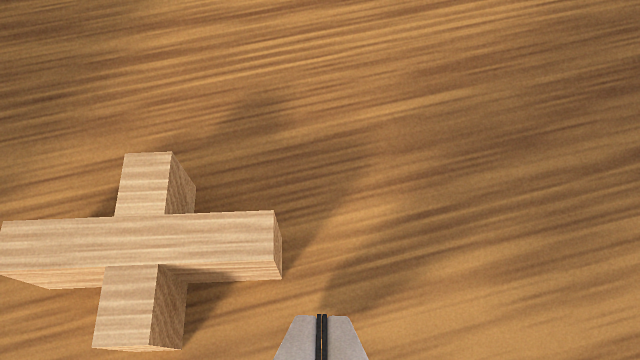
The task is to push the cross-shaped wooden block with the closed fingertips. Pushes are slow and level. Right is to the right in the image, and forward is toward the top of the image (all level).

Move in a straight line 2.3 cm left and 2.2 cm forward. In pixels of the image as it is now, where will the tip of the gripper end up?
[254, 255]

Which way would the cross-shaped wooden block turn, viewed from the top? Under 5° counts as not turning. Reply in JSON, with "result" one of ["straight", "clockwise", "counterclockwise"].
{"result": "counterclockwise"}
